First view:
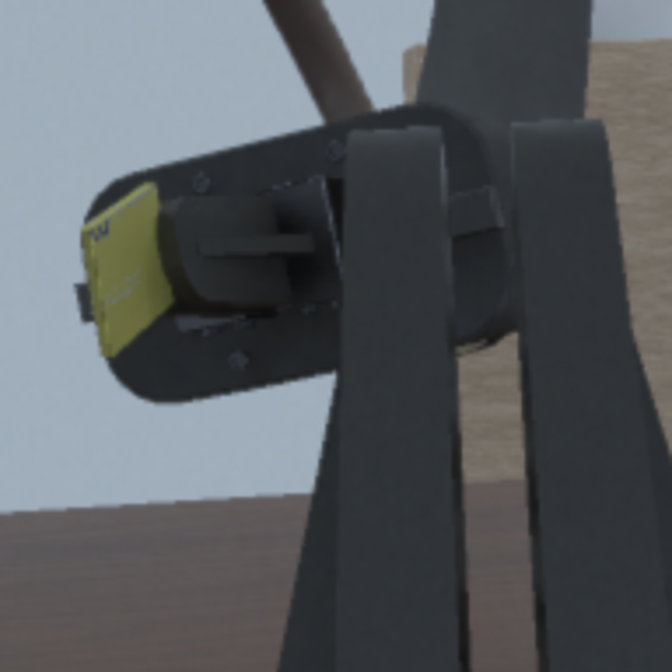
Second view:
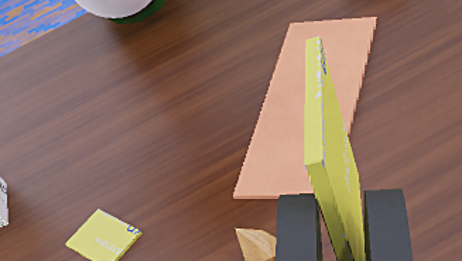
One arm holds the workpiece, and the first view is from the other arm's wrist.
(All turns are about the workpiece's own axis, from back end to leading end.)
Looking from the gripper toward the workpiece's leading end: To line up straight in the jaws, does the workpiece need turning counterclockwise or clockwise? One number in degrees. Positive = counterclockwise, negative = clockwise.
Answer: -11.6
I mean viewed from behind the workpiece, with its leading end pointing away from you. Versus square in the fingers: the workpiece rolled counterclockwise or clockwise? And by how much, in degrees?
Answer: 11.6° counterclockwise
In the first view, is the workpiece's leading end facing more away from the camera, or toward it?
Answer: toward
